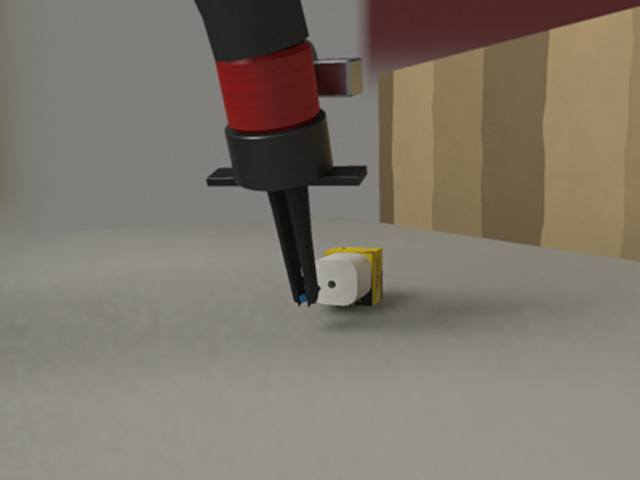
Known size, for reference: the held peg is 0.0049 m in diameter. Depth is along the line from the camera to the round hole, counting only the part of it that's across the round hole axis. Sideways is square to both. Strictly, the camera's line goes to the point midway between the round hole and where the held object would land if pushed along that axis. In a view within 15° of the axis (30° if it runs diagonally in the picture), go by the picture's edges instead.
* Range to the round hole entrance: 50.5 cm
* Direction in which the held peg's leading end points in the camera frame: [0.24, -0.11, 0.96]

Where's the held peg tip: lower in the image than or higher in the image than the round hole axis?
Higher

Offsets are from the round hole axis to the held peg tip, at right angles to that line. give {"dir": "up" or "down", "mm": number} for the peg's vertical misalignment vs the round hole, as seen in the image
{"dir": "up", "mm": 2.3}
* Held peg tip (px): (317, 288)
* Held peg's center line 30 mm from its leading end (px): (306, 296)
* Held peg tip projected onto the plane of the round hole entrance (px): (329, 282)
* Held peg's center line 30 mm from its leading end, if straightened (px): (301, 296)
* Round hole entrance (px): (331, 284)

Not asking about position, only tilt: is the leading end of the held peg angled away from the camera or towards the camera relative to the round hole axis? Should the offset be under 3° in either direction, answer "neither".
Away

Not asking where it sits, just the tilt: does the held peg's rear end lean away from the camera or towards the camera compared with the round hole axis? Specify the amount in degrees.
Towards, 6°

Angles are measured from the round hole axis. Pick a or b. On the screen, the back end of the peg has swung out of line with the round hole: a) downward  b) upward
a

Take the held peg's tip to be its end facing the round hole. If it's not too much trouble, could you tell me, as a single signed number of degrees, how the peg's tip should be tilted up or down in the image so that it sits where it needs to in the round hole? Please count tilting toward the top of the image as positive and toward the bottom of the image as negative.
-3°
